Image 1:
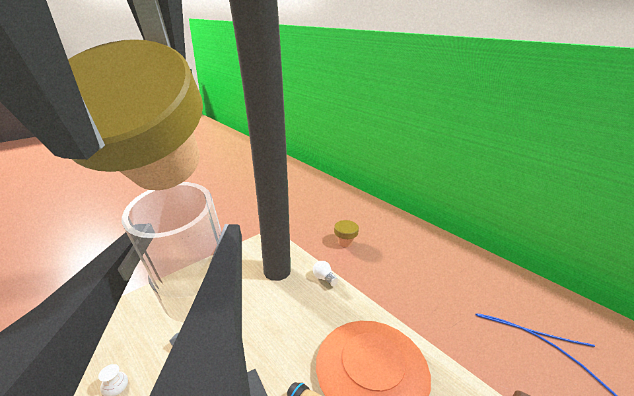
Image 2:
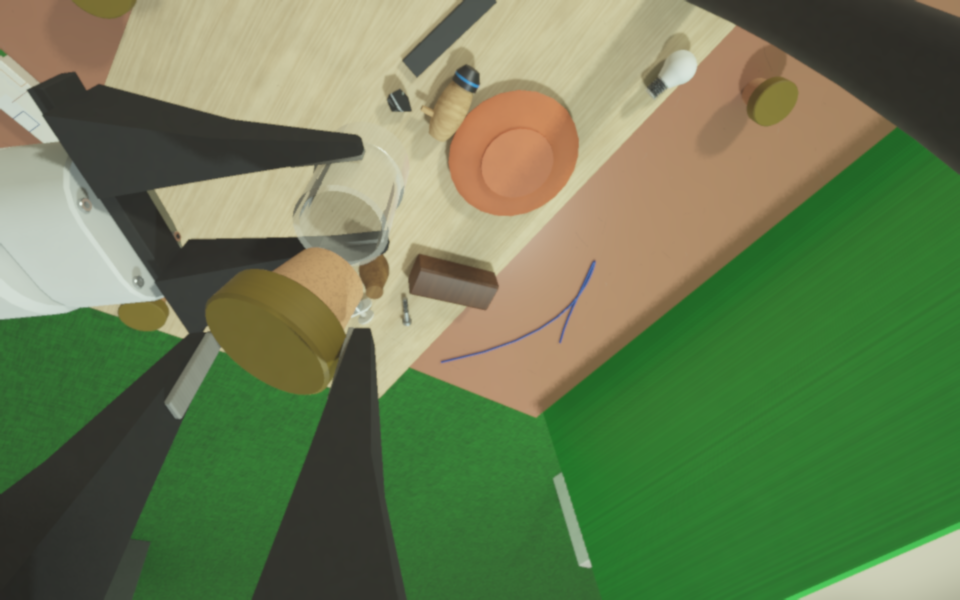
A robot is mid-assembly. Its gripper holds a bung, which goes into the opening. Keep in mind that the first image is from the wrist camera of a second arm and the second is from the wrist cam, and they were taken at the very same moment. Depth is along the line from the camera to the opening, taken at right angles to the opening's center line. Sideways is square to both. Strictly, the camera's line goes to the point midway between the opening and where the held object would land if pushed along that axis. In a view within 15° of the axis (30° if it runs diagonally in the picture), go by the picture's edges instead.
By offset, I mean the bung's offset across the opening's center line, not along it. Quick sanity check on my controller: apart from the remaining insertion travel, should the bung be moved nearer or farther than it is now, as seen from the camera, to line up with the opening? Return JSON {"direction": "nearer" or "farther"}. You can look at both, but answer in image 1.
{"direction": "farther"}
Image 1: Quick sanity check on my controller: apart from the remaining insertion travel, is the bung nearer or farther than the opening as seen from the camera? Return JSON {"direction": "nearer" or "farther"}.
{"direction": "nearer"}
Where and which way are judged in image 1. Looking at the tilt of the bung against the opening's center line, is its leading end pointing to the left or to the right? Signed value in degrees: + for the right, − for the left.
10.2
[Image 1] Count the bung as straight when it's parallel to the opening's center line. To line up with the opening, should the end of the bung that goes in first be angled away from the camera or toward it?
toward
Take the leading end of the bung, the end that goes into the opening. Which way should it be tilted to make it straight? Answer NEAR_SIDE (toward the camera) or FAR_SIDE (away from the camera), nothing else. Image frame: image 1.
NEAR_SIDE
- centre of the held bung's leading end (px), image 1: [164, 161]
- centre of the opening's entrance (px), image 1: [168, 207]
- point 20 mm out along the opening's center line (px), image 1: [150, 163]
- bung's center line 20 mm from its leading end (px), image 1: [136, 120]
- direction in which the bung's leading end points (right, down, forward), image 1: [0.02, 0.51, 0.86]
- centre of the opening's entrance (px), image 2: [341, 228]
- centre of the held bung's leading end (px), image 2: [330, 277]
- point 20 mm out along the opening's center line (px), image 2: [327, 261]
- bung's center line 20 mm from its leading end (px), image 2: [293, 318]
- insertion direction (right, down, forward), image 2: [0.00, -0.64, 0.77]
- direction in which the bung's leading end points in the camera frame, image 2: [0.35, -0.64, 0.68]
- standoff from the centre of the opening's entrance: 21.3 mm
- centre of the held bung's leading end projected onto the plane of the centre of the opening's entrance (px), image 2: [344, 241]
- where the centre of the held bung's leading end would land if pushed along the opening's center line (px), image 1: [182, 208]
